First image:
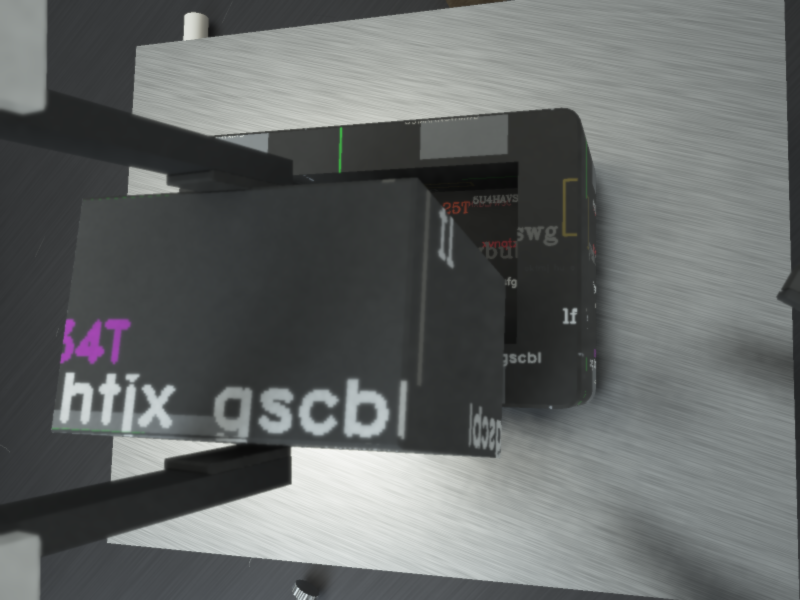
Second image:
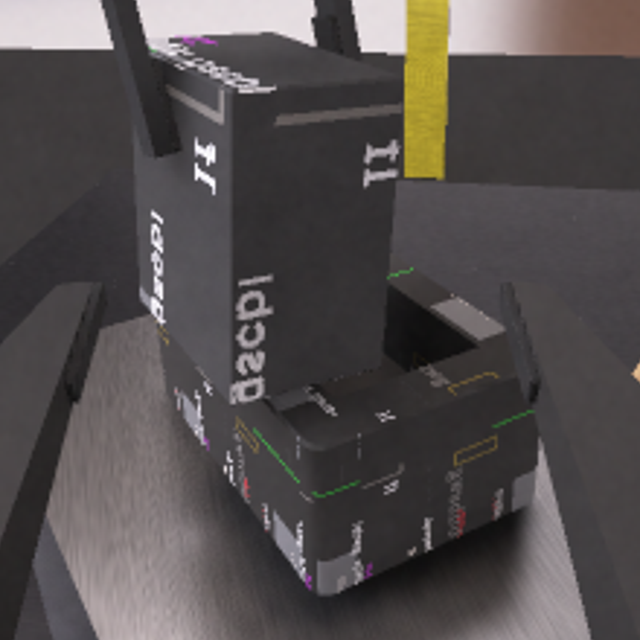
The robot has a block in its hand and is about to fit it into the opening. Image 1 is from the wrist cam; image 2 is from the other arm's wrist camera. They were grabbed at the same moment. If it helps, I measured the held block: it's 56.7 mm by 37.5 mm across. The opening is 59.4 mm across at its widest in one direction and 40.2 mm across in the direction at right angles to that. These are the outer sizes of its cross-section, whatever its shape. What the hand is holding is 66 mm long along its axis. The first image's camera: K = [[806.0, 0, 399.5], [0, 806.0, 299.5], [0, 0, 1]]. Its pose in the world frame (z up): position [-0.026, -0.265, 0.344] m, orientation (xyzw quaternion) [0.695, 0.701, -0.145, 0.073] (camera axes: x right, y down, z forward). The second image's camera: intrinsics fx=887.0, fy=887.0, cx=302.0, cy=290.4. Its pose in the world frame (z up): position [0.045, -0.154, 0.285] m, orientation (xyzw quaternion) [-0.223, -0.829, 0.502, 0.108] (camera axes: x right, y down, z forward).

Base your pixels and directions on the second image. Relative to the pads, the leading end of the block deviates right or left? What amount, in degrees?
Left, 10°
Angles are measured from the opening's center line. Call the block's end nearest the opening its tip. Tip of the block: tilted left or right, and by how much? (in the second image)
Left by 5°
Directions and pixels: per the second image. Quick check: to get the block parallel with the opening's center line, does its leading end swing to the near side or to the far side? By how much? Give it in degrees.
Far side, 3°
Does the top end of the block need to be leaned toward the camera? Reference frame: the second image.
Yes
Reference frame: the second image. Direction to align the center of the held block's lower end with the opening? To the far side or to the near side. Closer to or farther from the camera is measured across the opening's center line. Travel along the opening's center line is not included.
Far side
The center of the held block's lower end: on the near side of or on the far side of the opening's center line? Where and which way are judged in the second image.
Near side
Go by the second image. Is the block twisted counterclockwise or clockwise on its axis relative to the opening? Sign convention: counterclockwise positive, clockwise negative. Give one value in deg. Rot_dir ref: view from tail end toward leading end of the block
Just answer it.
0
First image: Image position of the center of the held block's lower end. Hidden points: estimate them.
[377, 365]
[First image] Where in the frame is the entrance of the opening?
[388, 255]
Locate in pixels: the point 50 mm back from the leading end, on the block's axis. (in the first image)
[275, 328]
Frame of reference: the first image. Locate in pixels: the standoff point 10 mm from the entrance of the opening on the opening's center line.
[373, 247]
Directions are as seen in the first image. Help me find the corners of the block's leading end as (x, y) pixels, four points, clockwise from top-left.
[272, 288], [503, 284], [498, 455], [259, 442]
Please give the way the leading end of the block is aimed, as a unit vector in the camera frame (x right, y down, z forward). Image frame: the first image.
[0.31, 0.20, 0.93]
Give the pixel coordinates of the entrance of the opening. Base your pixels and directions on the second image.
[343, 317]
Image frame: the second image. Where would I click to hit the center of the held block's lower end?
[252, 333]
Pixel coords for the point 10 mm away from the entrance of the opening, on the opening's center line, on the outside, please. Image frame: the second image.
[343, 283]
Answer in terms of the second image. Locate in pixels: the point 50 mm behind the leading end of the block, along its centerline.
[255, 132]
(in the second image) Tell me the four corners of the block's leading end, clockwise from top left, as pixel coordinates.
[143, 301], [268, 278], [376, 368], [232, 405]
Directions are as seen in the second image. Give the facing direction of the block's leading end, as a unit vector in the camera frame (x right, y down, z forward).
[-0.03, 0.91, 0.42]
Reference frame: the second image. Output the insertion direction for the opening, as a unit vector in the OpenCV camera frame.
[0.04, 0.88, 0.47]
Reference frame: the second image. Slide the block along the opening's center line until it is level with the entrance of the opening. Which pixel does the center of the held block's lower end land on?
[253, 344]
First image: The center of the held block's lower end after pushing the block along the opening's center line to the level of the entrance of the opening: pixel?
[382, 366]
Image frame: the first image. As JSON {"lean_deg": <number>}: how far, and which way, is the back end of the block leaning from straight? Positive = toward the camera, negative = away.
{"lean_deg": -2}
